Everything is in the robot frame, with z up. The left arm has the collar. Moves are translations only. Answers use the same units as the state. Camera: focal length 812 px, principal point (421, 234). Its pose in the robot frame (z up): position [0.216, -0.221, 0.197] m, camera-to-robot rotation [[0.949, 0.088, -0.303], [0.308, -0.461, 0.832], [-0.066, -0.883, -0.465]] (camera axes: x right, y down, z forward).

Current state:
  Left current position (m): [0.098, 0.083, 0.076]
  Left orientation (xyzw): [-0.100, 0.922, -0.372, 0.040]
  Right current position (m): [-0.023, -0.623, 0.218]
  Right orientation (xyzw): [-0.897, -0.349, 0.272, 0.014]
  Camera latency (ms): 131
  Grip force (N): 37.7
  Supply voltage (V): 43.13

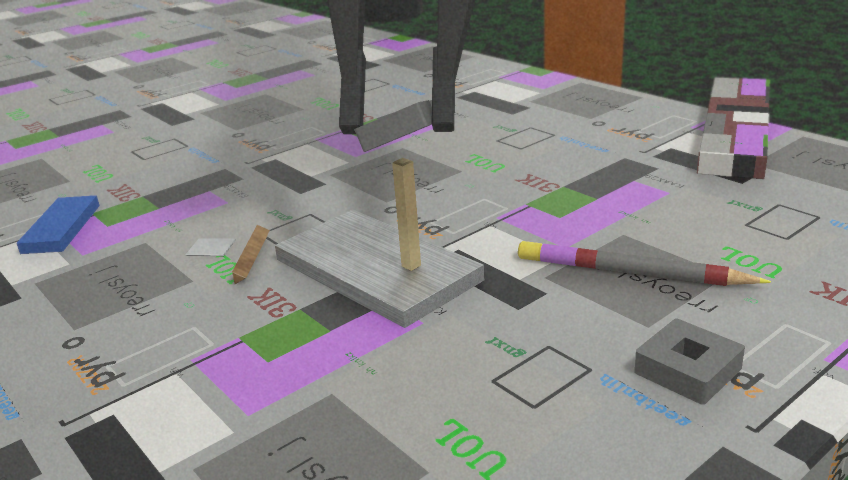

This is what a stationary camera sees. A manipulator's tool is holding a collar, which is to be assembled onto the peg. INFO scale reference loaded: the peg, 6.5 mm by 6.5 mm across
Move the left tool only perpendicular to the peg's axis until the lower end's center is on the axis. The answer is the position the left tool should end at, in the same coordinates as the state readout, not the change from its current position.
[0.098, 0.082, 0.076]
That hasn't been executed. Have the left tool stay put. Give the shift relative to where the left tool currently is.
[0.000, 0.000, 0.000]
